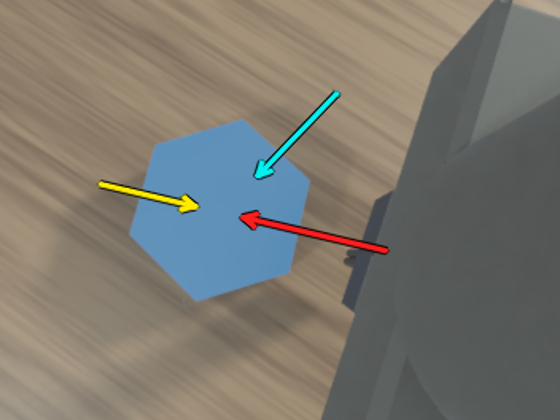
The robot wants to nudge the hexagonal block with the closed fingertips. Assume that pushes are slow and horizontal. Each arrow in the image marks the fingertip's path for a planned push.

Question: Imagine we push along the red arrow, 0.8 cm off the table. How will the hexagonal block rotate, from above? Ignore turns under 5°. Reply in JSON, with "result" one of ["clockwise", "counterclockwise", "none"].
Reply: {"result": "none"}

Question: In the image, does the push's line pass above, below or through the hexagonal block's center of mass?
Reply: Through it

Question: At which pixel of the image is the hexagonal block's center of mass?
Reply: [224, 210]

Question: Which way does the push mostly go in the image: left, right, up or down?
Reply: left

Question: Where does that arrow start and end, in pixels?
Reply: From [385, 250] to [243, 217]
